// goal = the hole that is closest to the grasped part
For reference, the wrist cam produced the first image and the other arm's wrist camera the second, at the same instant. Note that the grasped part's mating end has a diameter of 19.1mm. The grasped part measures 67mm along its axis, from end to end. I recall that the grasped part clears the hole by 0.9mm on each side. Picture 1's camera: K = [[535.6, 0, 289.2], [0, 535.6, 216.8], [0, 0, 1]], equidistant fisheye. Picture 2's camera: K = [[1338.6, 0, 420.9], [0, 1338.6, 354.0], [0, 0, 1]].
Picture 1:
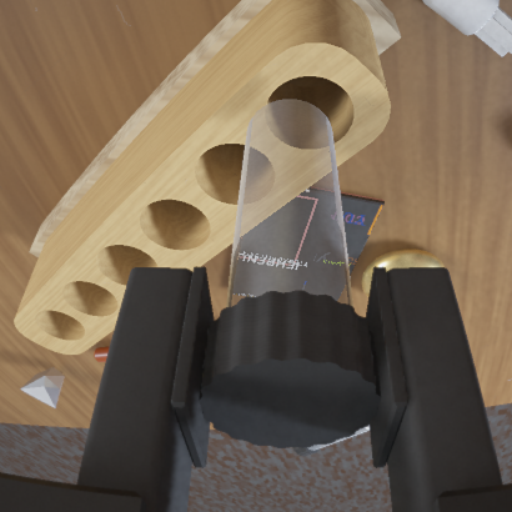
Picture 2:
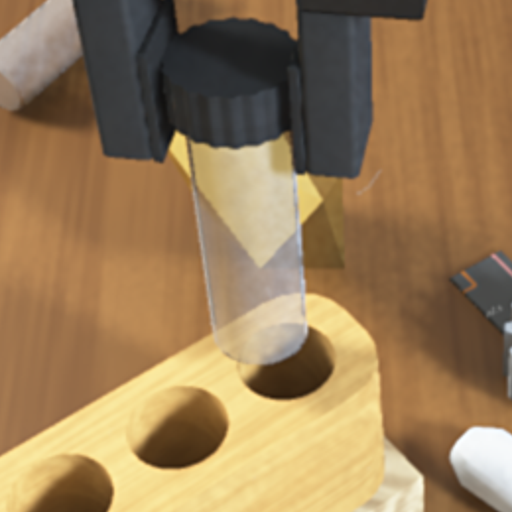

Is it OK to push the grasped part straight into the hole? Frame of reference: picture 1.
Not yet. Swing the grasped part's tail end 5 degrees further from the camera, pivoting on its tip. Shift the grasped part 5 mm to the right. Then push it straight in.
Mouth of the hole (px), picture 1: (309, 114)
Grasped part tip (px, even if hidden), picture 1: (289, 134)
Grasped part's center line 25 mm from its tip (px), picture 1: (289, 205)
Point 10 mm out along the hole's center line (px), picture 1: (310, 139)
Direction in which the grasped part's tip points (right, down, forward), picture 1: [0.00, -0.64, 0.77]
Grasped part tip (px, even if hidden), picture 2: (260, 334)
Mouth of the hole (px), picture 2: (286, 360)
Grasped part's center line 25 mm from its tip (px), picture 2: (251, 243)
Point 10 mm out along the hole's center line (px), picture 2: (281, 330)
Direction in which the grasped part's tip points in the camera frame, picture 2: [-0.01, 0.69, 0.73]
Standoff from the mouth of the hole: 8 mm
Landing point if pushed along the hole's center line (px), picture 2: (265, 358)
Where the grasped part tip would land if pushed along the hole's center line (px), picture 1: (290, 114)
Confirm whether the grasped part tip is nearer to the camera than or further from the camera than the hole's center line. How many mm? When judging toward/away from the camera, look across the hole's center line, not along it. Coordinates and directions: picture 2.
1 mm further
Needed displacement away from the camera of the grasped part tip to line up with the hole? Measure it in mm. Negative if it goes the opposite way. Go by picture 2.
-1
